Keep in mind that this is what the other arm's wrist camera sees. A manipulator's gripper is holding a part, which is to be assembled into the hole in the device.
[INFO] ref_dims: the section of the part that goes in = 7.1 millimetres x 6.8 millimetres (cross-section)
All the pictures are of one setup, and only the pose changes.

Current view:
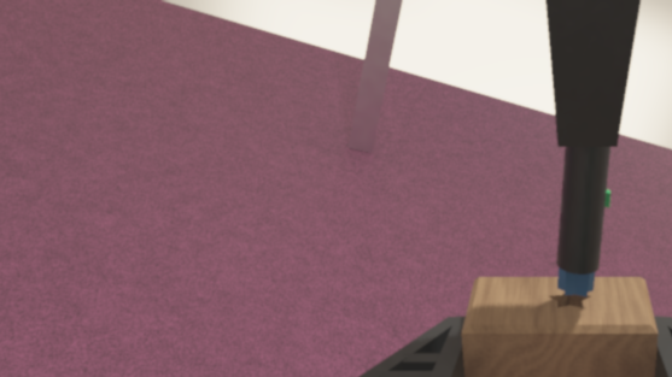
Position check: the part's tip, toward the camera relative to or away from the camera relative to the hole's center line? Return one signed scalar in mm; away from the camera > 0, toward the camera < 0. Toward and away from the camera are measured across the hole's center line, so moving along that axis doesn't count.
-3.1
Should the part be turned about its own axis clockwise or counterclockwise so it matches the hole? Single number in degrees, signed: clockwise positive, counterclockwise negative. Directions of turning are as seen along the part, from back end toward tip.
0.0
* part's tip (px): [575, 291]
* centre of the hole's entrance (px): [569, 299]
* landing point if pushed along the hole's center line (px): [575, 306]

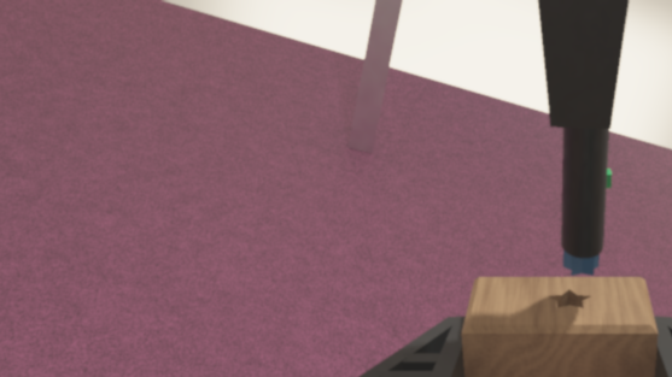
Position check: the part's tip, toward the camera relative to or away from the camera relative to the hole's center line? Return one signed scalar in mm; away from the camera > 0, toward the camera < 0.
+0.8
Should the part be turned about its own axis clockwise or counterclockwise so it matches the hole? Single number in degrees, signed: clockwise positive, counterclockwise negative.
+2.2
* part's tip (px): [581, 269]
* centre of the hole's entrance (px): [569, 299]
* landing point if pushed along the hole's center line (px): [580, 297]

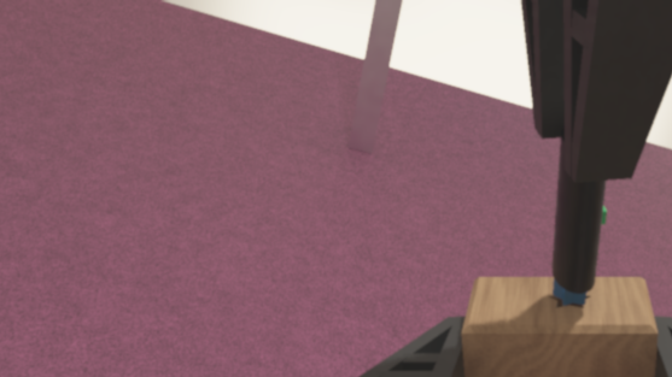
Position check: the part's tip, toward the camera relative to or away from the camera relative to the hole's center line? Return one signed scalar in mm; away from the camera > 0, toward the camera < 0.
-0.3
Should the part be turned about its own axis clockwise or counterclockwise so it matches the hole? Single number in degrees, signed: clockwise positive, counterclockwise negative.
+10.8
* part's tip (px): [571, 297]
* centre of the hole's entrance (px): [569, 299]
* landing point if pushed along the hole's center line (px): [571, 300]

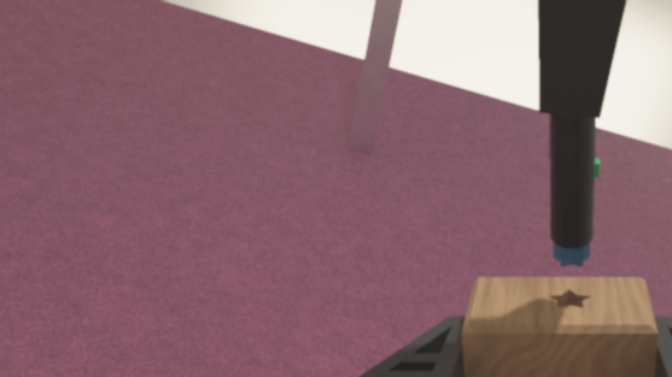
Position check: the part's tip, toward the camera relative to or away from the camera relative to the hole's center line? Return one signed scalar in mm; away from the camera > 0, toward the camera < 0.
+0.4
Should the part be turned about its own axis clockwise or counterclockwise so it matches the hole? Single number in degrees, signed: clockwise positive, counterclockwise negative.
0.0
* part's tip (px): [571, 261]
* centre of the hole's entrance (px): [569, 299]
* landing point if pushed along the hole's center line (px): [571, 298]

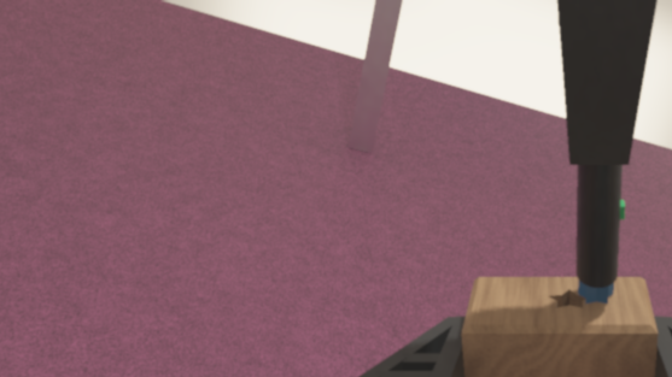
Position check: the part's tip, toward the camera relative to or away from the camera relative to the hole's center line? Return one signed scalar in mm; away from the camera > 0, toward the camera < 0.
+0.8
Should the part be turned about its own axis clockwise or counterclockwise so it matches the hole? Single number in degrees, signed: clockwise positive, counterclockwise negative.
0.0
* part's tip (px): [596, 297]
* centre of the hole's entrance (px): [569, 299]
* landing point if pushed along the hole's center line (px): [596, 298]

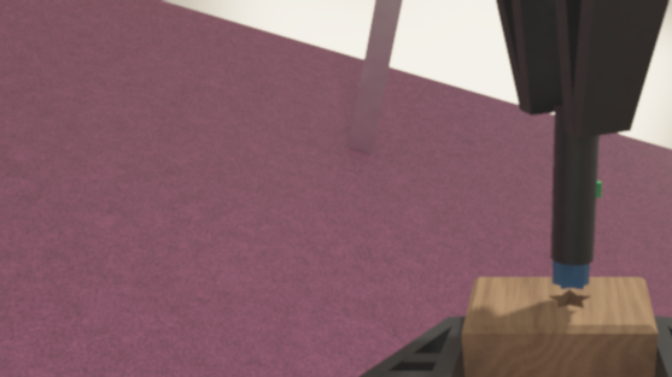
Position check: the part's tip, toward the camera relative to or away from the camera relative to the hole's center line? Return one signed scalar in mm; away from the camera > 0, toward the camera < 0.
-3.8
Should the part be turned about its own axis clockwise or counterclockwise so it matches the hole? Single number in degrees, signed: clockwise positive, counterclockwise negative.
+2.6
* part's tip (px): [570, 285]
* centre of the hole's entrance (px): [569, 299]
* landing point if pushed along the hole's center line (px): [570, 308]

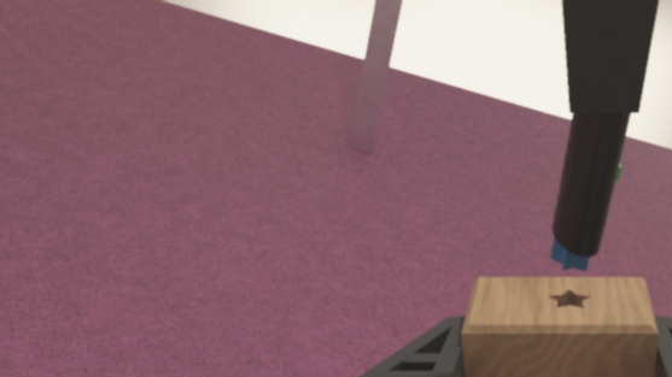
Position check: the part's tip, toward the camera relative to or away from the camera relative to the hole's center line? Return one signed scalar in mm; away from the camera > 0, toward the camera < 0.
-9.6
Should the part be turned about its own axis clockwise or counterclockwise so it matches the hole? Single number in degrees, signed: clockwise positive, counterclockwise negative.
+13.5
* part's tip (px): [570, 262]
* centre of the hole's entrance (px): [569, 299]
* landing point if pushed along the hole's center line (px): [570, 322]

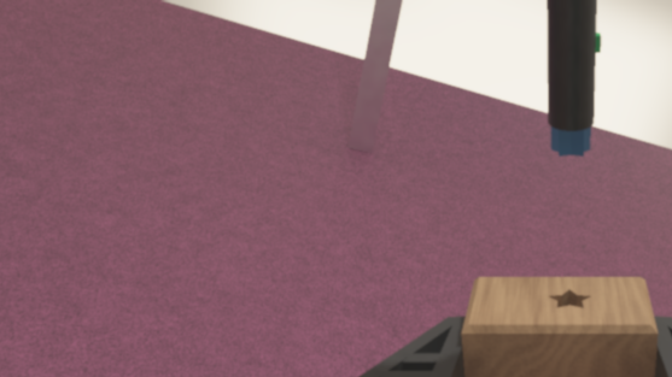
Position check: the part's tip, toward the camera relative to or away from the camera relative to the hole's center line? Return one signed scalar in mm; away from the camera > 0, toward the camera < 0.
0.0
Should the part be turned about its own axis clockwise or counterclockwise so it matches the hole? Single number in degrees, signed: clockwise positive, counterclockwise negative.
0.0
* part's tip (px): [570, 152]
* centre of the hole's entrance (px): [569, 299]
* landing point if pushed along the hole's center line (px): [569, 299]
